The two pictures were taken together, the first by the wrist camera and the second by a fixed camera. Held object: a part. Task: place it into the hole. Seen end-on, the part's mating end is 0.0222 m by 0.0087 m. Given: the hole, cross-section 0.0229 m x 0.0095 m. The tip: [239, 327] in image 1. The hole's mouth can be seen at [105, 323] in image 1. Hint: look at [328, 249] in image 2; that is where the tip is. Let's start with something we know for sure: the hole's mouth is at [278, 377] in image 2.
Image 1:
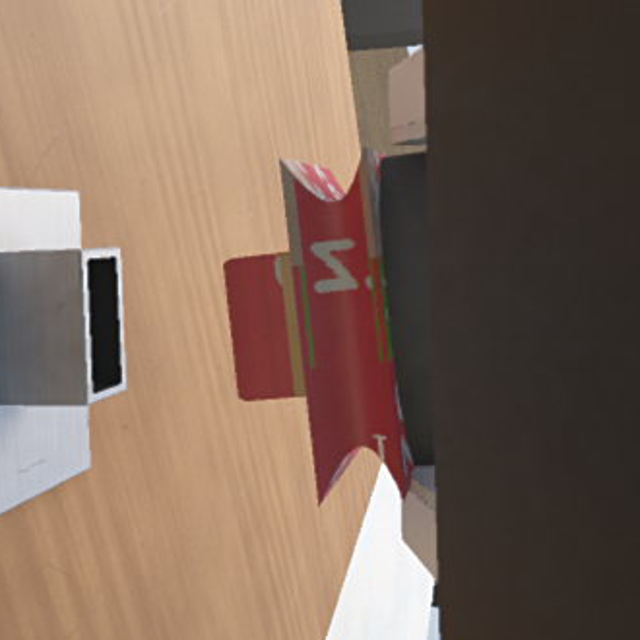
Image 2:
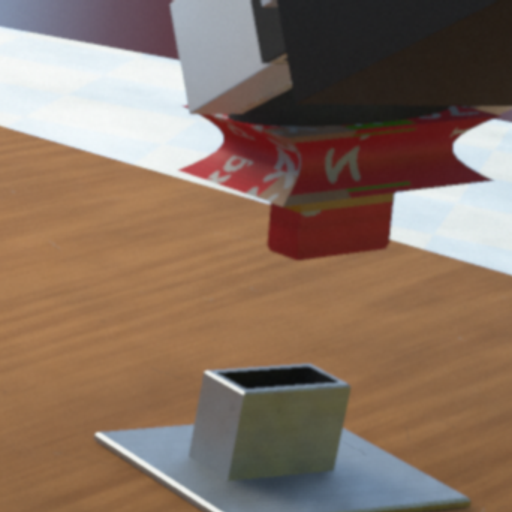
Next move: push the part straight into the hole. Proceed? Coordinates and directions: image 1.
No. Tilt the part's back end 5° down in the image and 3° towards the camera, pivoting on its tip. Move the part 0.9 mm up in the image and 6.5 mm away from the camera. Then guide it straight in.
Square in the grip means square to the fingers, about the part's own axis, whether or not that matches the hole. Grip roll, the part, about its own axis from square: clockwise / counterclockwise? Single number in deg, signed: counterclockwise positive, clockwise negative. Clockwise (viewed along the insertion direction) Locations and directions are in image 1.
0
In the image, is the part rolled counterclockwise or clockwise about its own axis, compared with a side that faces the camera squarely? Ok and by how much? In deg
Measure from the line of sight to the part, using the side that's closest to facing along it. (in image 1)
counterclockwise, 6°
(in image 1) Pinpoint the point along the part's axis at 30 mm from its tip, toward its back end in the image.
[426, 309]
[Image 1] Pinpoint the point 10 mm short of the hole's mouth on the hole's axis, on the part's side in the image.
[158, 322]
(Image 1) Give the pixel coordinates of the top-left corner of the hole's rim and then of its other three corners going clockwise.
[86, 258], [117, 255], [122, 384], [92, 395]
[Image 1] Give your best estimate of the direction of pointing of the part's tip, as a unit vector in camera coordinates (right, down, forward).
[-0.98, 0.11, 0.14]
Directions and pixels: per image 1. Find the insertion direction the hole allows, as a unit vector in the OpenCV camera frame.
[-0.98, 0.03, 0.20]
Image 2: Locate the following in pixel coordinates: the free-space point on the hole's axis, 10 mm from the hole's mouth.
[287, 328]
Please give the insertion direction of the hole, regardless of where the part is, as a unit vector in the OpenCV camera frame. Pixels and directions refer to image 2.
[-0.11, 0.93, 0.35]
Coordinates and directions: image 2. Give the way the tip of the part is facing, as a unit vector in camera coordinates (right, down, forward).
[-0.02, 0.94, 0.33]
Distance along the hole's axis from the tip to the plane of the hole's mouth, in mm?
27.6 mm
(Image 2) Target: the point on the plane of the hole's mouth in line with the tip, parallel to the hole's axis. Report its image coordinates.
[300, 389]
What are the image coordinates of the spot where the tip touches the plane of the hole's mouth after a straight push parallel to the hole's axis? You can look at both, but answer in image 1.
[82, 329]
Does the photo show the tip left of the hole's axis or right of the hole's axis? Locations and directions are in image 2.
right
